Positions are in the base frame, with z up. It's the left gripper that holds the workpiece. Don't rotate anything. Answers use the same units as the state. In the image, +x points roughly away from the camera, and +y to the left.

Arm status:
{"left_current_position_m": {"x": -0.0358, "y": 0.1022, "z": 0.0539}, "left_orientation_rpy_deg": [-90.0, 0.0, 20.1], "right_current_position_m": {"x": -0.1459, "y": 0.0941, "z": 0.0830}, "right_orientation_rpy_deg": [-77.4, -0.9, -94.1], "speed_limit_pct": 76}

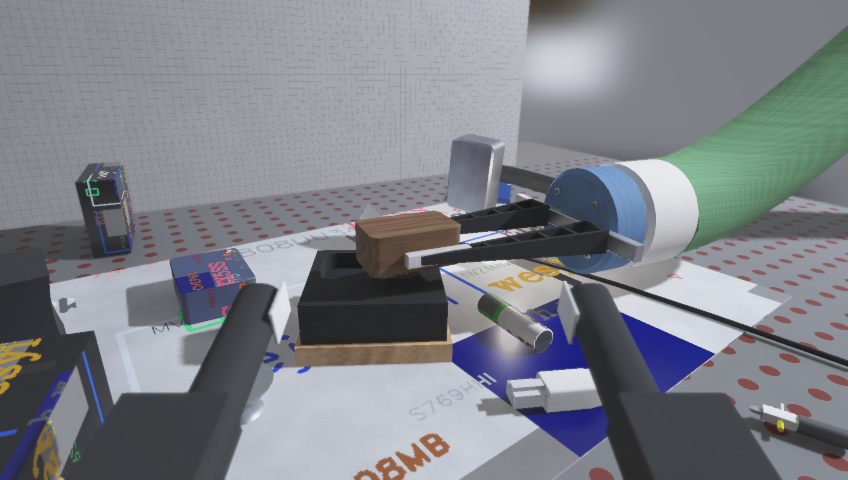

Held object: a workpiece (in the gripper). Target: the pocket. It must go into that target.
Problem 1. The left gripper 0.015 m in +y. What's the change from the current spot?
{"x": 0.0000, "y": 0.0150, "z": 0.0000}
